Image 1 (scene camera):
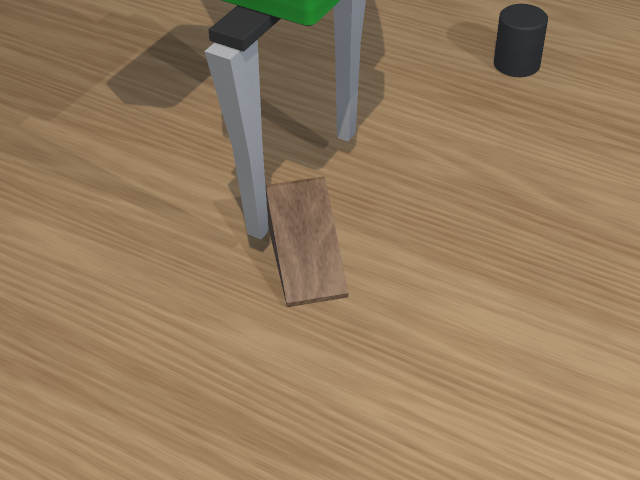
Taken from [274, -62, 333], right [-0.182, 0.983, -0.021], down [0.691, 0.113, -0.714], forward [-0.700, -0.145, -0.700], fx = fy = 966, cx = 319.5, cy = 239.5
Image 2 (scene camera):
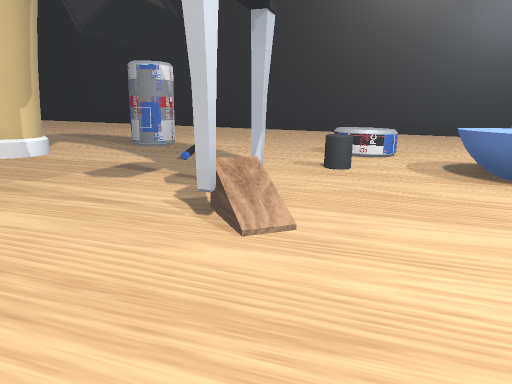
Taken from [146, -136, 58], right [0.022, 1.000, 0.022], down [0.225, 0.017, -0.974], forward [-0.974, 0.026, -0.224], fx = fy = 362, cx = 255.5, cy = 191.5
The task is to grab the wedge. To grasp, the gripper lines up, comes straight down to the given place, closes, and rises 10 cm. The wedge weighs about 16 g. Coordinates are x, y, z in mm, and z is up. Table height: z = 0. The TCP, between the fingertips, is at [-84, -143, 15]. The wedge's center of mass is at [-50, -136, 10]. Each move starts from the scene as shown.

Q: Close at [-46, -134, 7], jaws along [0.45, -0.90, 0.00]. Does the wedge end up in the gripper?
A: Yes

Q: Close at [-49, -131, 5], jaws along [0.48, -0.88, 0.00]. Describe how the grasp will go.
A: It's held firmly, and lifts cleanly.

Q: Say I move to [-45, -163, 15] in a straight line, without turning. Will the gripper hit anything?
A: No

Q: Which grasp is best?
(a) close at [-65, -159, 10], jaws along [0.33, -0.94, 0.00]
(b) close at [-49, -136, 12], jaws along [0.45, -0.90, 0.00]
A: (b)

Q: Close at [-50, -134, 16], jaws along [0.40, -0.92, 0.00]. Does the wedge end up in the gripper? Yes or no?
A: Yes

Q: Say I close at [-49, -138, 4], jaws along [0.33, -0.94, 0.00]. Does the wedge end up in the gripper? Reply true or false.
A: true

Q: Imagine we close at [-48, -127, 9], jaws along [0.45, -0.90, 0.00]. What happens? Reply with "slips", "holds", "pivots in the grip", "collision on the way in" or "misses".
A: holds
